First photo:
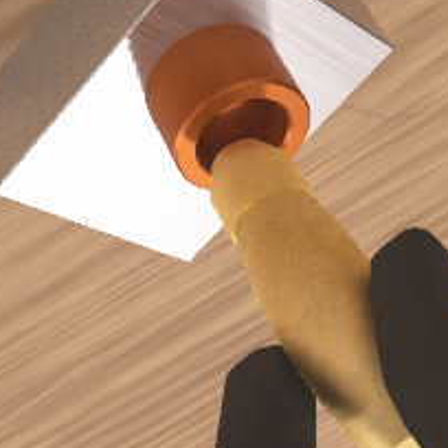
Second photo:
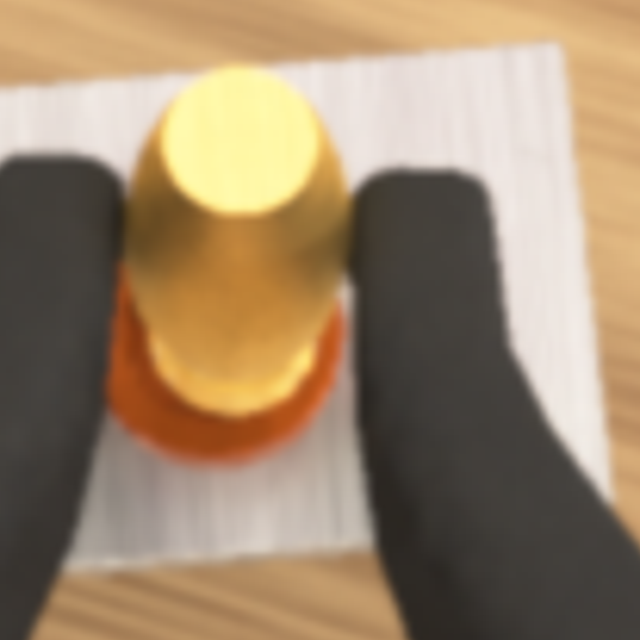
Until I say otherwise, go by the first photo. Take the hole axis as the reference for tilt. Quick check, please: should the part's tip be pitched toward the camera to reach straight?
No
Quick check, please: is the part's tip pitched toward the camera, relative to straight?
Yes
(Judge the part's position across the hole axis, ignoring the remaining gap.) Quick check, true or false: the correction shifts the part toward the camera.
False
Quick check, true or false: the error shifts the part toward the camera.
True
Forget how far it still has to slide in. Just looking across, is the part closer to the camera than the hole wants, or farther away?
closer
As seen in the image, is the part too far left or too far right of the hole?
Too far left
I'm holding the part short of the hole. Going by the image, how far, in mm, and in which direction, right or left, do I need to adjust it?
2 mm, right
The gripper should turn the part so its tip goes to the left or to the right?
So the tip goes to the right.
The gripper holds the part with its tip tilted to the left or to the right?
The tip is tilted to the left.
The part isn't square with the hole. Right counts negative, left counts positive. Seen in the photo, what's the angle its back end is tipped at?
-2°
